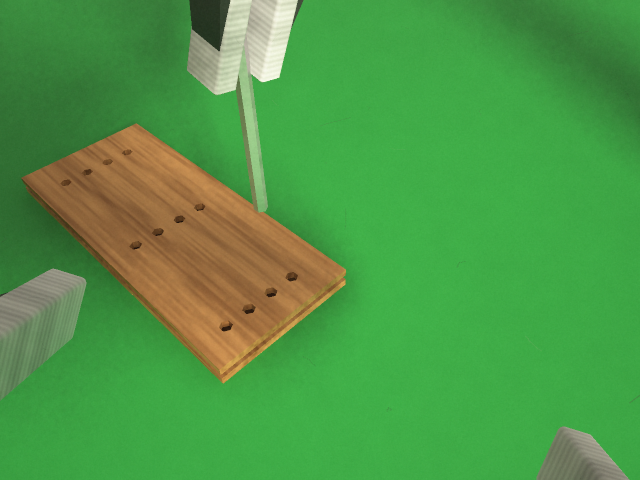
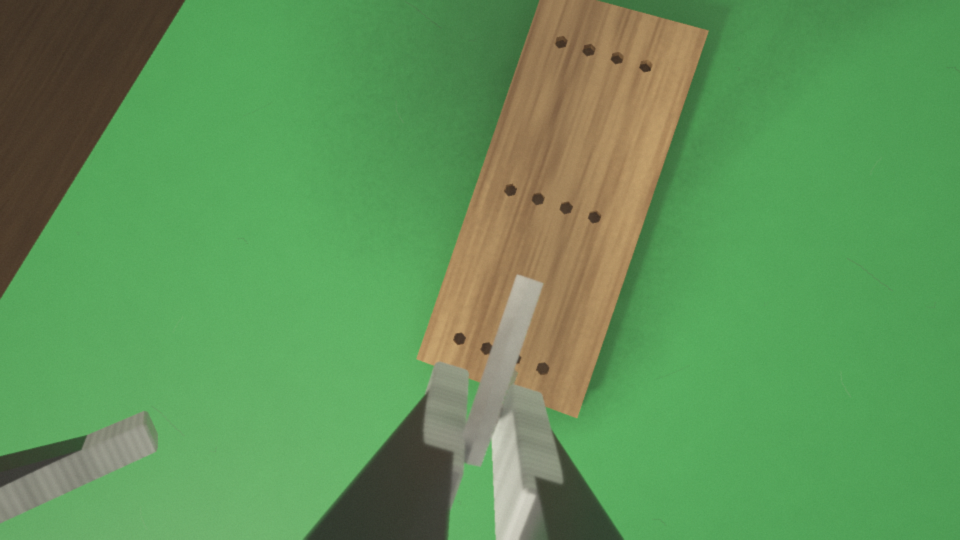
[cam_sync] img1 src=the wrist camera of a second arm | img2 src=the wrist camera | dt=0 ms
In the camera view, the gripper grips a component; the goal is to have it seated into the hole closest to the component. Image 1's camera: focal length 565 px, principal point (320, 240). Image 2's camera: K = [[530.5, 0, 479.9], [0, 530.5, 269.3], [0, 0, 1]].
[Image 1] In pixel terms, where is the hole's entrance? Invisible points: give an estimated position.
(270, 292)
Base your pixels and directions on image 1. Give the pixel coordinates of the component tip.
(261, 208)
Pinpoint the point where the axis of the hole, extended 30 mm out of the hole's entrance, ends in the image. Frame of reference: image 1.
(263, 231)
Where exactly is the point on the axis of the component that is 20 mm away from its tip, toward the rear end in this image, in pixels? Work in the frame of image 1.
(253, 156)
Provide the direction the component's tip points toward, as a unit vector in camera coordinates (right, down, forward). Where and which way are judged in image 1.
[0.03, 0.70, 0.72]
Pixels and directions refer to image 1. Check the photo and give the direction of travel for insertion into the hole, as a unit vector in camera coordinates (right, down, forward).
[0.01, 0.71, 0.71]
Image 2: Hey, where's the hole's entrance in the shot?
(514, 358)
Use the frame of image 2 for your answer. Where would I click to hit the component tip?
(510, 374)
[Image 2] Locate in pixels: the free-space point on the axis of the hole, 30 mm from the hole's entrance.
(510, 370)
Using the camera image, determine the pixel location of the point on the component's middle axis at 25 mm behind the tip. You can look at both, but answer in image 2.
(502, 389)
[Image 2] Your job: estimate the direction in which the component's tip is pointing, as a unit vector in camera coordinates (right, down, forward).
[0.13, 0.05, 0.99]
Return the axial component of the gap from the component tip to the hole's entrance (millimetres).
39.5
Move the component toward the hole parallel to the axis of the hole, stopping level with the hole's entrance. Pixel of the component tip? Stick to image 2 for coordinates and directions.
(516, 357)
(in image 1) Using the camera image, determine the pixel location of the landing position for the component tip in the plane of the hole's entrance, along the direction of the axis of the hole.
(270, 291)
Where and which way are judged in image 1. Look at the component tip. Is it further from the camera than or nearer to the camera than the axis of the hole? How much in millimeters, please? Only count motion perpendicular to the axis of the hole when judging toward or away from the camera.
0.6 mm further
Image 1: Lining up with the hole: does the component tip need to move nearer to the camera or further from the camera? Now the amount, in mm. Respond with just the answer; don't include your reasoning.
0.6 mm nearer
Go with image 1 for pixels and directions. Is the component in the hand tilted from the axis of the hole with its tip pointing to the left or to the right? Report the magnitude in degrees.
1° right
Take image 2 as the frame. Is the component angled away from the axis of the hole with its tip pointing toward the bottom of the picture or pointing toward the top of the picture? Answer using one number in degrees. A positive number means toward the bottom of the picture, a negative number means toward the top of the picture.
0
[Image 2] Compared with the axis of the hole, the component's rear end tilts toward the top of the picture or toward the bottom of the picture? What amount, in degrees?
0°
